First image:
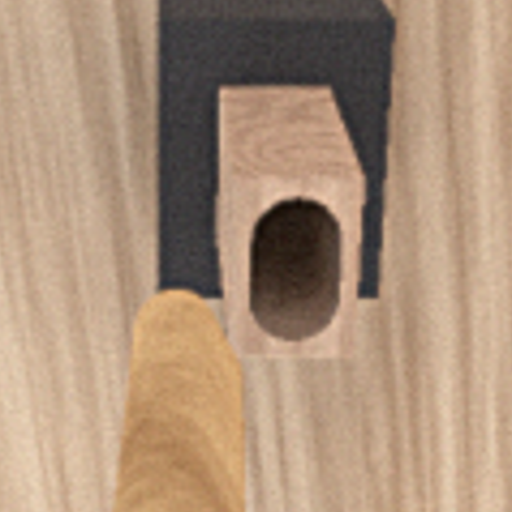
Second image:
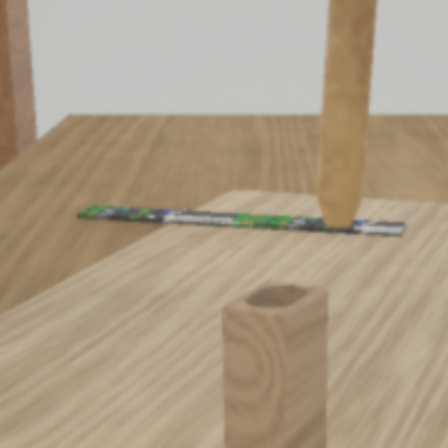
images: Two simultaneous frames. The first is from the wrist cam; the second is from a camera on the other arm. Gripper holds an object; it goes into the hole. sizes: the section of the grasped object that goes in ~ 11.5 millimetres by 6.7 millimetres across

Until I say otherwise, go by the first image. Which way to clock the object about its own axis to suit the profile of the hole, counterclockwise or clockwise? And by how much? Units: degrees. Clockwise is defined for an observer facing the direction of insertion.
clockwise, 28°

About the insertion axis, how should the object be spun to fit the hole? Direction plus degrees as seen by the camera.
CW 28°

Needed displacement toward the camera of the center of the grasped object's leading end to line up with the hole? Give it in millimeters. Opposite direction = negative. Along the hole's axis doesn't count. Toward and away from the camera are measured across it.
0.4

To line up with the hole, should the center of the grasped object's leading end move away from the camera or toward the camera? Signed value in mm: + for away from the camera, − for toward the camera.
-0.4

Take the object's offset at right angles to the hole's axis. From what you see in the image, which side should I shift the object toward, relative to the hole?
The right

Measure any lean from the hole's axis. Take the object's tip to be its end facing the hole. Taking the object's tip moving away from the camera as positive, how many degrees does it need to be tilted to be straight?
3°

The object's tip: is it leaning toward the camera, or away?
toward
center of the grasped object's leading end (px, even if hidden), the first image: (190, 336)
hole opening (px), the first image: (295, 270)
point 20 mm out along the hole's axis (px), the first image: (311, 342)
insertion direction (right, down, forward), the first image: [0.00, -0.50, 0.86]
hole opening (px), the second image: (276, 296)
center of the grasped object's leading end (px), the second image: (337, 222)
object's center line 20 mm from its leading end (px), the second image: (346, 90)
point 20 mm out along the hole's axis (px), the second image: (276, 172)
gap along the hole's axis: 12.6 mm
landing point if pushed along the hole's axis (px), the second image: (335, 300)
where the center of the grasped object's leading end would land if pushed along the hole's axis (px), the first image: (188, 291)

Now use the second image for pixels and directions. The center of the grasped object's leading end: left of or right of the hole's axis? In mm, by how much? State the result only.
right, 9.4 mm
